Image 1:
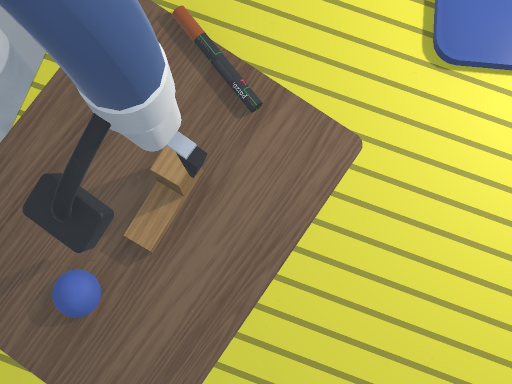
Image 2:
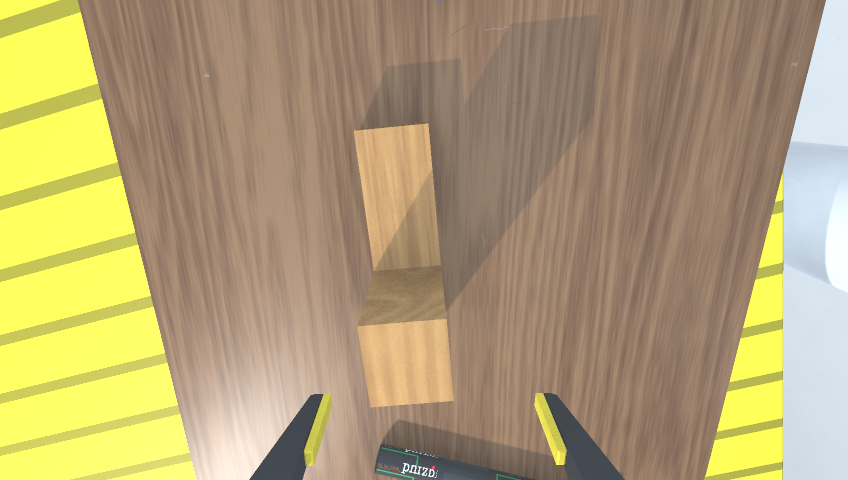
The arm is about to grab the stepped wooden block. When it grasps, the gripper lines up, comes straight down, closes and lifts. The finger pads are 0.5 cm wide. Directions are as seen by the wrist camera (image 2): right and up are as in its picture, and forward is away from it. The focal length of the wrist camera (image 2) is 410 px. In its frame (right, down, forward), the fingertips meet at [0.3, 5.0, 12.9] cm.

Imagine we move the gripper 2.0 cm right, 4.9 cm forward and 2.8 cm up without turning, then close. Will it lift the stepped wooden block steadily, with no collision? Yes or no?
No
